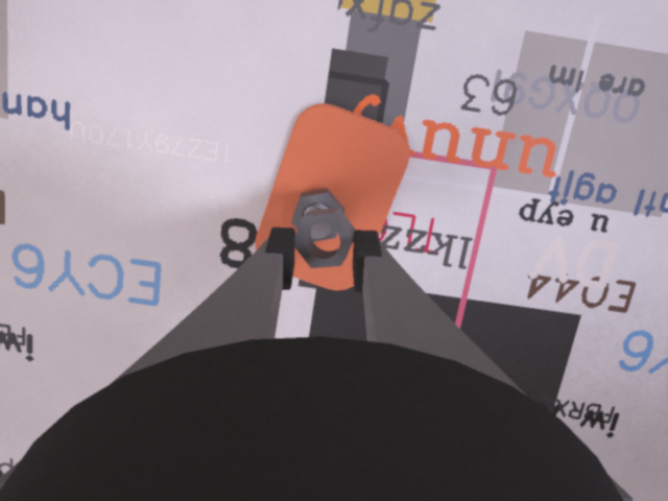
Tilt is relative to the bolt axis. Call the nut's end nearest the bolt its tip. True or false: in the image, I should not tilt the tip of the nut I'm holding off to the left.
False
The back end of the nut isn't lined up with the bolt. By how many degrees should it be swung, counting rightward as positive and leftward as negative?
+12°
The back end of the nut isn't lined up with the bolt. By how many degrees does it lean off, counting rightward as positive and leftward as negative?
-12°
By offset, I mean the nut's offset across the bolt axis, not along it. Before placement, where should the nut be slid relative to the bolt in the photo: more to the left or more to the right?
It should be slid more to the left.
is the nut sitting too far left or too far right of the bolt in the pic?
too far right
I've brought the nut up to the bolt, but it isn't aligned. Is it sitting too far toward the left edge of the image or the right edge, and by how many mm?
The right edge, 3.5 mm
